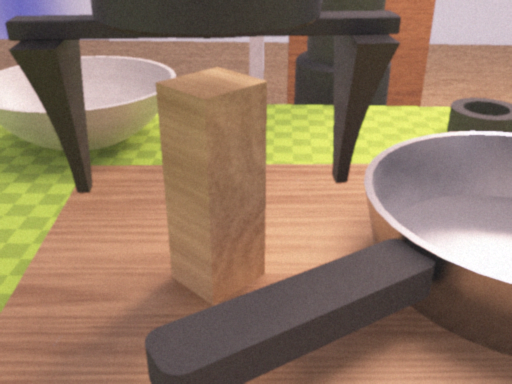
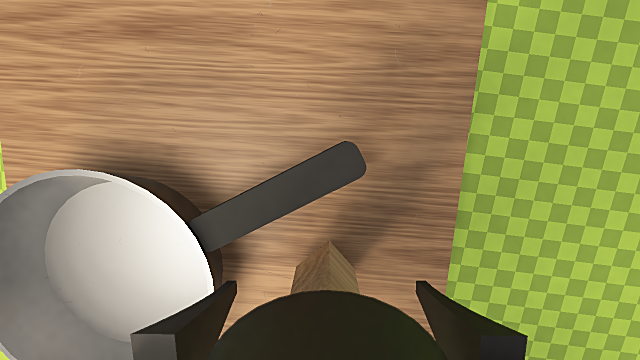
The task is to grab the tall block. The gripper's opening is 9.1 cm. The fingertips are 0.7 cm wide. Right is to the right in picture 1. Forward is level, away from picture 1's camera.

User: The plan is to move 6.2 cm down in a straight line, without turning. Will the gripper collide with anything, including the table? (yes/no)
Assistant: yes
